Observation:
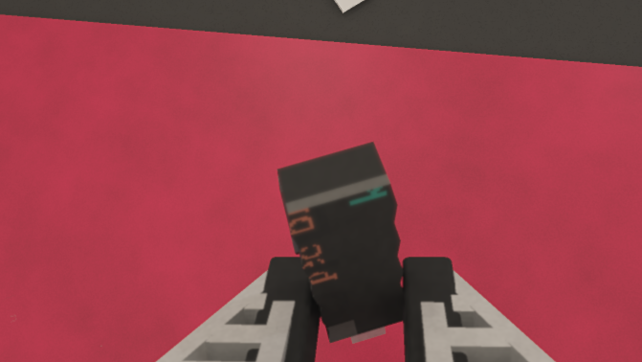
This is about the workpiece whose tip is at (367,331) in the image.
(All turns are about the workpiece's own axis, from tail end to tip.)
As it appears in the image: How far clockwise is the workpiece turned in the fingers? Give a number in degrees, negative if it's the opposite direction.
-17
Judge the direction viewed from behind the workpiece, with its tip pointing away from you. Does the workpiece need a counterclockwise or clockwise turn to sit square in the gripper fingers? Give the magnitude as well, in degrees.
clockwise, 17 degrees
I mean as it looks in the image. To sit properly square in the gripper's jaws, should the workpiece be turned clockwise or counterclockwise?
clockwise
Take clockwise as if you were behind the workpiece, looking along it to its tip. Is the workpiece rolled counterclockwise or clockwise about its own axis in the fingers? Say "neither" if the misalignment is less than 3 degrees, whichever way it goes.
counterclockwise
